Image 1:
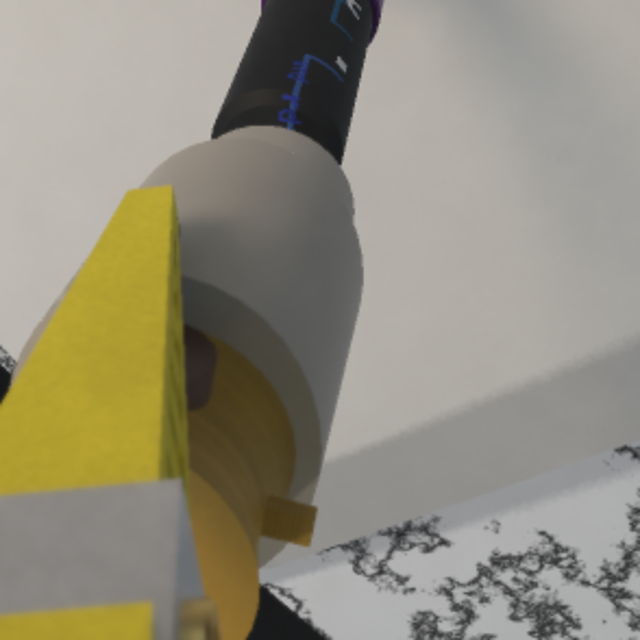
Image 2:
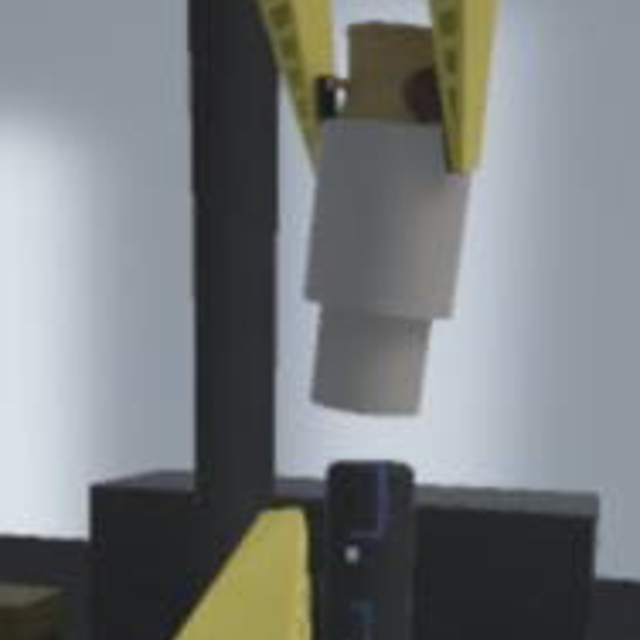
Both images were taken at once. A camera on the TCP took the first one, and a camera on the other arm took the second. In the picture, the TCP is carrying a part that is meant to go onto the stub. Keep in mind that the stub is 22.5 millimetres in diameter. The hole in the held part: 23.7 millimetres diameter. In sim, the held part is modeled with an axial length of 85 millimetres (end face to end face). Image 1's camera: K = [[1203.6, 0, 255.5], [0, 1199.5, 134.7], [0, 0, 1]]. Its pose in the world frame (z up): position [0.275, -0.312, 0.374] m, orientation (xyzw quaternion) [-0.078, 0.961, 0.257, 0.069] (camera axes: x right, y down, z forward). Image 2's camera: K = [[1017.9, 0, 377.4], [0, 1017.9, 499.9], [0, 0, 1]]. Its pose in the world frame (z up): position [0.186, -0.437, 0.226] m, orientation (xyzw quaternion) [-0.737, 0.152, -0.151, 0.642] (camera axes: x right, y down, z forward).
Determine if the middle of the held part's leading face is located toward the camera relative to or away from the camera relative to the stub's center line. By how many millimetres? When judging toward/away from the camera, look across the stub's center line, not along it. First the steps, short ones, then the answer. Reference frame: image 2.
Image 2: leading end at (364, 406), stub at (370, 462)
Image 1: leading end at (268, 206), stub at (274, 153)
Let g be the gap along the axis, d the offset away from image 2's camera, and s the offset to the right in image 2
s ≈ -1.8 mm
In image 2 it looks 13.7 mm out along the axis: 1.0 g + 0.09 d = 13.7
In image 1 it looks 8.1 mm out along the axis: 0.52 g + 0.82 d - 0.24 s = 8.1
Solving: g = 13.6 mm, d = 0.7 mm
Answer: 0.7 mm away
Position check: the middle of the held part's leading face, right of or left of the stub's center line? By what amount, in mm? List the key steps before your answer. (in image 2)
Leading end at (364, 406), stub at (370, 462)
Gap along the axis ≈ 13.7 mm
Pushed straight on, it lands at (363, 461)
Its miss has a component of 7.5 px left
Scale that way ≈ 4.04 px/mm
Offset = 7.5 / 4.04 = 1.9 mm
Answer: 1.9 mm left
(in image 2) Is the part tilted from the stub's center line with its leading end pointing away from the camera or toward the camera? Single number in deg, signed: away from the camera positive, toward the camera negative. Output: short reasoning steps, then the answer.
If it were straight, the part would be seen about 88° from end-on
It's seen about 81° from end-on
Its back end leans 88 - 81 = 7° toward the camera, so its leading end points away from the camera
Answer: 7
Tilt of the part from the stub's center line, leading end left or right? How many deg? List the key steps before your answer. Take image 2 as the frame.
Leading end at (364, 406)
50 mm back along its center line: (390, 196)
If it were straight, that would be at (370, 197)
The difference has a component of 20.5 px right
At about 4.23 px/mm, that's 20.5 / 4.23 = 4.8 mm
Its back end leans asin(4.8 / 50) = 6° that way, so its leading end points left
Answer: 6° left
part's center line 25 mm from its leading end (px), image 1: (235, 277)
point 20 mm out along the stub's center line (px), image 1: (253, 218)
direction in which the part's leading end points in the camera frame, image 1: [0.19, -0.34, 0.92]
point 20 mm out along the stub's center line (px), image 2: (372, 380)
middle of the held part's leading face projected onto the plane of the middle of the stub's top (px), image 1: (281, 162)
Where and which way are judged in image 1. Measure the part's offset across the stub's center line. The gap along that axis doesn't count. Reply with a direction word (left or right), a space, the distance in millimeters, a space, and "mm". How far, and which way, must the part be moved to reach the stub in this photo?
left 1.6 mm
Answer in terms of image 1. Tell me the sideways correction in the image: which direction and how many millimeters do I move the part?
Left, 1.6 mm
